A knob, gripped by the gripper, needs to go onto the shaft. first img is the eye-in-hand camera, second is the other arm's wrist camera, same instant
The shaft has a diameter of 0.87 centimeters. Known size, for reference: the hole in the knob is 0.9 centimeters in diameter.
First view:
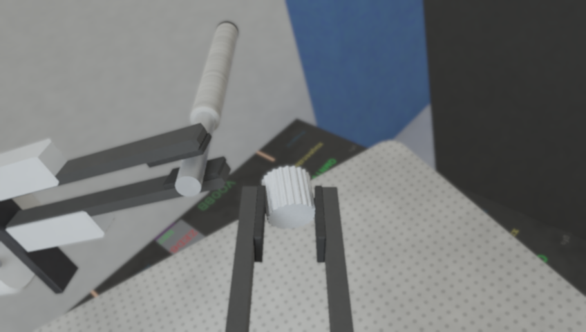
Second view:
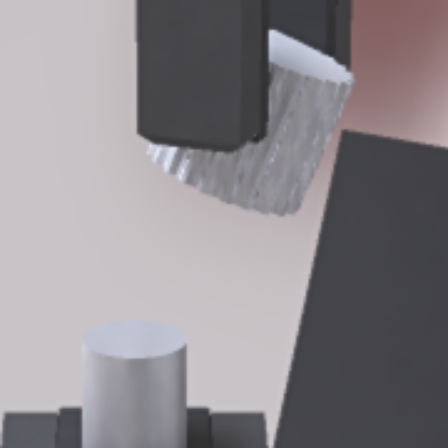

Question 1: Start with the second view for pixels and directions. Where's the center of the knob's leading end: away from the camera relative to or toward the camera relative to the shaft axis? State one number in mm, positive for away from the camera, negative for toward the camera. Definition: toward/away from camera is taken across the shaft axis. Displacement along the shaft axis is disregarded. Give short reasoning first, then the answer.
The second view: leading end at (223, 178), shaft at (134, 338)
The first view: leading end at (285, 180), shaft at (188, 186)
Let g be the gap along the axis, d the offset away from the second view's camera, and s the offset to the right in the second view
s ≈ 7.8 mm
In the second view it looks 15.5 mm out along the axis: 0.93 g + 0.36 d - 0.01 s = 15.5
In the first view it looks 30.0 mm across the axis (right is positive): 0.76 d + 0.65 s = 30.0
Solving: g = 4.1 mm, d = 32.8 mm
Answer: 32.8

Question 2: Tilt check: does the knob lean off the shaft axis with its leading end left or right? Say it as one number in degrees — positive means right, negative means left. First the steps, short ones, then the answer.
Leading end at (223, 178)
10 mm back along its center line: (263, 85)
If it were straight, that would be at (225, 77)
The difference has a component of 37.9 px right
At about 10.51 px/mm, that's 37.9 / 10.51 = 3.6 mm
Its tail end leans asin(3.6 / 10) = 21° that way, so its leading end points left
Answer: -21

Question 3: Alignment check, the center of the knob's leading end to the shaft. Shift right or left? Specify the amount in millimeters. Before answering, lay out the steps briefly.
Leading end at (223, 178), shaft at (134, 338)
Gap along the axis ≈ 4.1 mm
Pushed straight on, it lands at (222, 218)
Its miss has a component of 86.9 px right
Scale that way ≈ 11.13 px/mm
Offset = 86.9 / 11.13 = 7.8 mm
Answer: left, 7.8 mm

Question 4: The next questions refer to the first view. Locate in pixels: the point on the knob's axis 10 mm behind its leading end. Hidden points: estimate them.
(290, 206)

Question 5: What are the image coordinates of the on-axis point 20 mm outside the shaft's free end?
(178, 225)

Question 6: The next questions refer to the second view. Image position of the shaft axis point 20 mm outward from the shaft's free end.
(134, 101)

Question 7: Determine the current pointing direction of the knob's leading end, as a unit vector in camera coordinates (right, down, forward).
[-0.36, 0.87, 0.33]

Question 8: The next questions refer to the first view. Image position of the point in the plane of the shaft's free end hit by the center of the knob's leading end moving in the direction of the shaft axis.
(285, 172)
